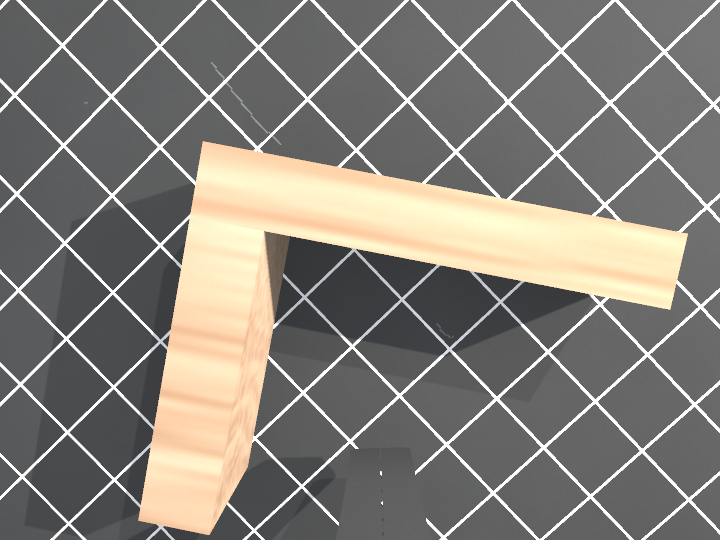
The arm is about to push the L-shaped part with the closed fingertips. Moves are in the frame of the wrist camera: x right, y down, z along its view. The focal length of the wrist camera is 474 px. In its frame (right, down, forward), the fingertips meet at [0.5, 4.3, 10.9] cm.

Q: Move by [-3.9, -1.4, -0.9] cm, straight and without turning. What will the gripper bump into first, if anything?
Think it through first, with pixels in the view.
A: Path of the gripper's tip: [380, 456] to [197, 409]
Height above the table: 1.4 cm to 2.3 cm
After 2.6 cm, a finger hits the L-shaped part at [224, 442].
Answer: The L-shaped part

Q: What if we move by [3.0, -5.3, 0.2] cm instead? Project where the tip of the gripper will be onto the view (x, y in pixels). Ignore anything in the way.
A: [508, 225]
